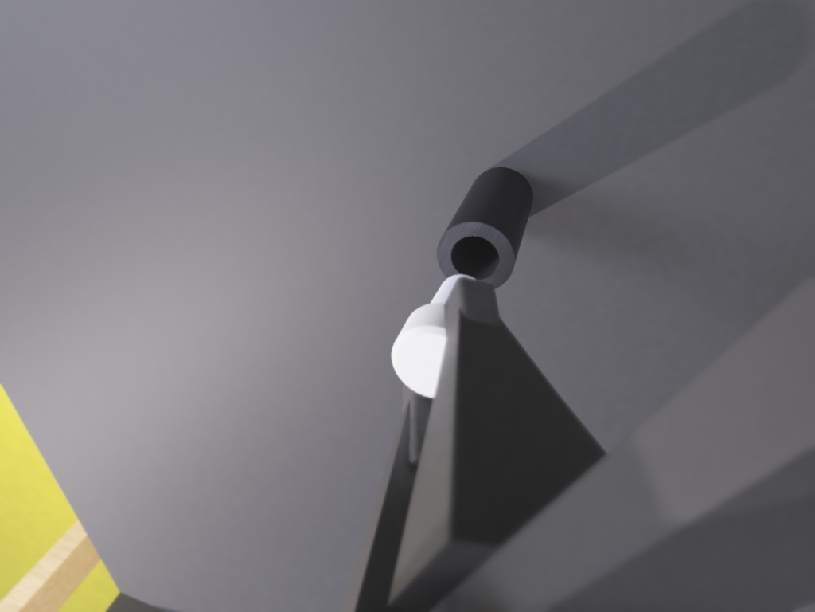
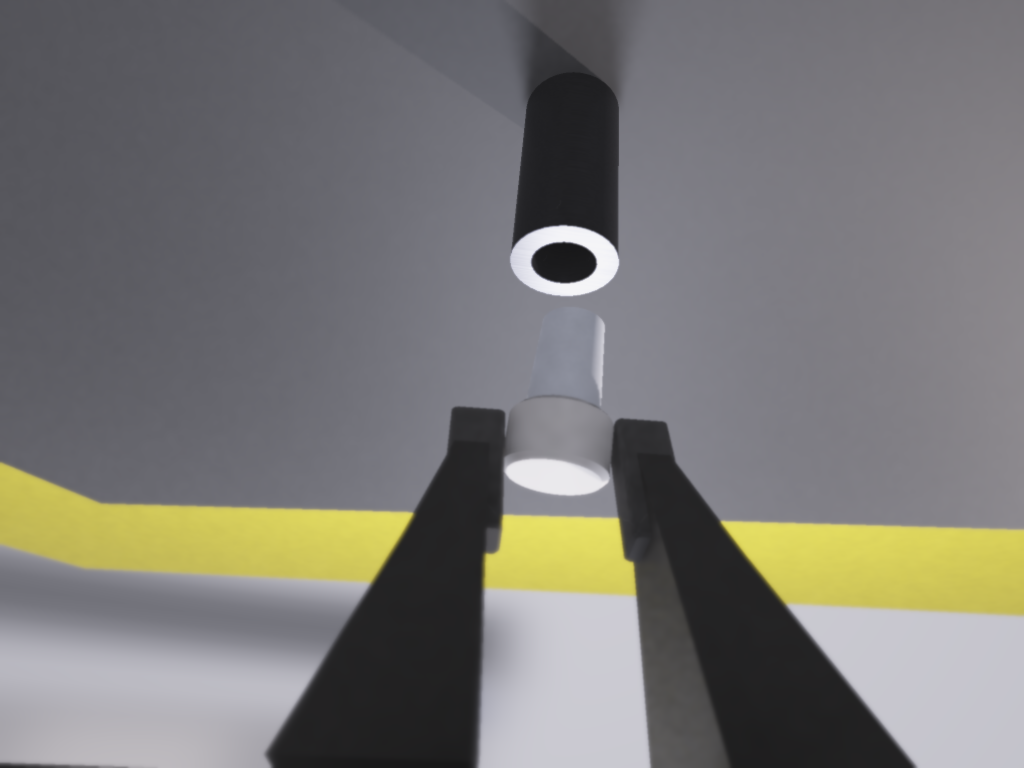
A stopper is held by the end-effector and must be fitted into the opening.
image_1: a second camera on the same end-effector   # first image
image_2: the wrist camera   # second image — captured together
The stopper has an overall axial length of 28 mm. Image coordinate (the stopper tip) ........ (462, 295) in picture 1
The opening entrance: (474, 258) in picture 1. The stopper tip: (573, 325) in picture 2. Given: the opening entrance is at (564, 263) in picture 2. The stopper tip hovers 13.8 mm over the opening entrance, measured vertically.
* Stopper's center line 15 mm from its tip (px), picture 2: (563, 401)
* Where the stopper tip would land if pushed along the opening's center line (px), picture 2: (576, 261)
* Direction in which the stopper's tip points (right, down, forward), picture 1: [0.28, -0.49, 0.82]
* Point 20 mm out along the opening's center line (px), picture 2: (558, 357)
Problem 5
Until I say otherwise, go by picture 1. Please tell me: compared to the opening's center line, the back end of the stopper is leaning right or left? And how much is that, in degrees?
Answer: 0.2° right
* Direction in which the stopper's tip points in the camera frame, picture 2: [0.15, -0.87, 0.47]
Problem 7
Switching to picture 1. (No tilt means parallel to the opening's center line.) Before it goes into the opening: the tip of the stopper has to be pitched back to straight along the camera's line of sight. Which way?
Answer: Toward the lens
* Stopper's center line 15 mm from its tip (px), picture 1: (448, 329)
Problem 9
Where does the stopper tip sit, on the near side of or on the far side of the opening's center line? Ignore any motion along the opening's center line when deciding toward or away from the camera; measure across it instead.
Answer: Far side
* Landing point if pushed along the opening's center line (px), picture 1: (474, 266)
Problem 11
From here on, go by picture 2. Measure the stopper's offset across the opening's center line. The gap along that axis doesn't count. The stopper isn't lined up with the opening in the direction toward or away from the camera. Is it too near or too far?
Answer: Too near
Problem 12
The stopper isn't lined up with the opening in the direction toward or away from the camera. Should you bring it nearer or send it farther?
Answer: Farther
